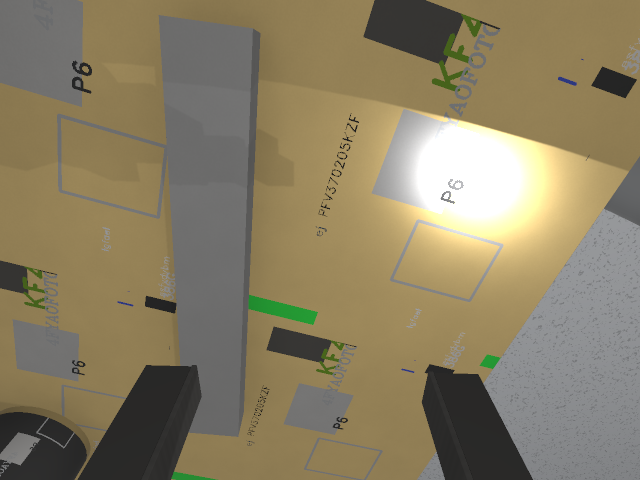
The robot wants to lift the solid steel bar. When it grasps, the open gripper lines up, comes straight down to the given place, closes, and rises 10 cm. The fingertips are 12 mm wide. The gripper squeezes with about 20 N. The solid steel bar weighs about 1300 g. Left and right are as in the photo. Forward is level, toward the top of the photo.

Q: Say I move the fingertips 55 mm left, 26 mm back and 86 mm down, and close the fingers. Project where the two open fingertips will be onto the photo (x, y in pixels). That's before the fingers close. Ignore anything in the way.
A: (154, 286) and (270, 289)

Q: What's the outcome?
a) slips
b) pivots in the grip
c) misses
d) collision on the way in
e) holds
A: c

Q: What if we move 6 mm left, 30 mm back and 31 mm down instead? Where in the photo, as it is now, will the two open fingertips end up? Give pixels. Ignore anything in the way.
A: (220, 375) and (378, 379)

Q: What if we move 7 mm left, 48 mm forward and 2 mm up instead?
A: (129, 216) and (422, 225)

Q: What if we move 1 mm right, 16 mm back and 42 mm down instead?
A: (239, 327) and (393, 331)
